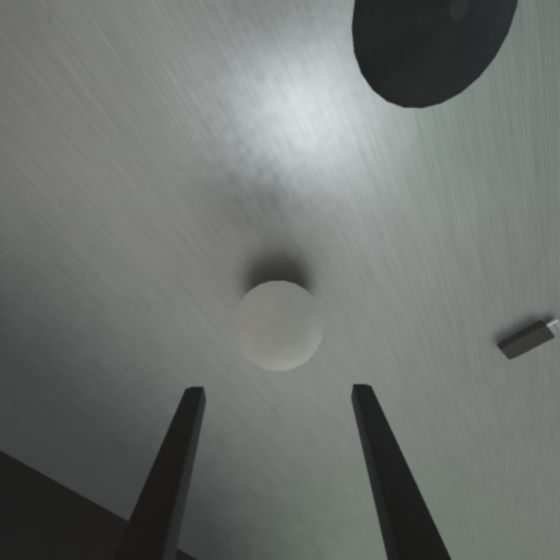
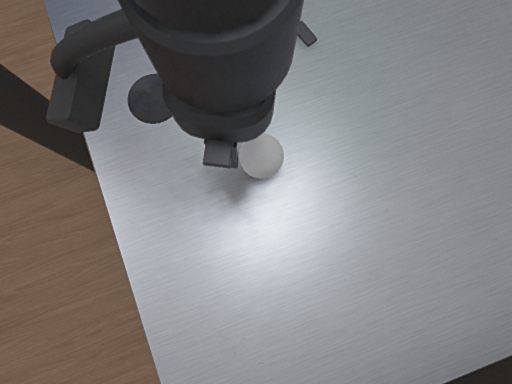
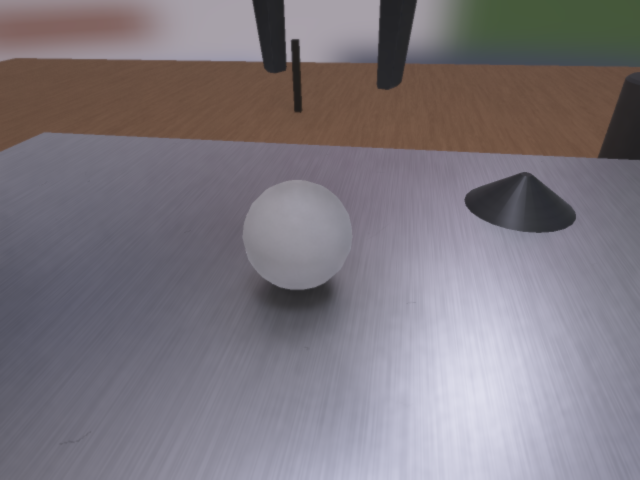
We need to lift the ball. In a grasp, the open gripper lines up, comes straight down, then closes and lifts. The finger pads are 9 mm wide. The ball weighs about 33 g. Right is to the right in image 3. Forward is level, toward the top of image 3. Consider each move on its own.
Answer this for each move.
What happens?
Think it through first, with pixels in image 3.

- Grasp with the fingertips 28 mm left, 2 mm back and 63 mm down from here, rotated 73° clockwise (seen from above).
Open fingertips: [243, 247] and [290, 197]
Their height above the table: 22 mm
Way in: a finger hits the ball at [246, 228].
Answer: A finger hits the ball on the way in.

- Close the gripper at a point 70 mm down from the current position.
Open fingertips: [289, 215] and [372, 246]
Their height above the table: 15 mm
Way in: clear.
The fingers overlap it by 23 mm from their tips.
They only catch its edge, so the first finger pushes it aside.
Answer: A finger catches its edge, and pushes it aside.
